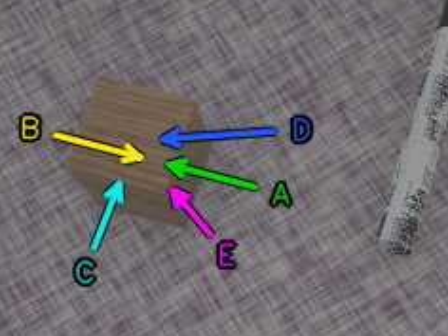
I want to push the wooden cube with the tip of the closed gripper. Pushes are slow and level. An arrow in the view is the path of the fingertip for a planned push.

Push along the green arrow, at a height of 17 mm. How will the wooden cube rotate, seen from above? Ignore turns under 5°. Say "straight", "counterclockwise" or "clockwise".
straight
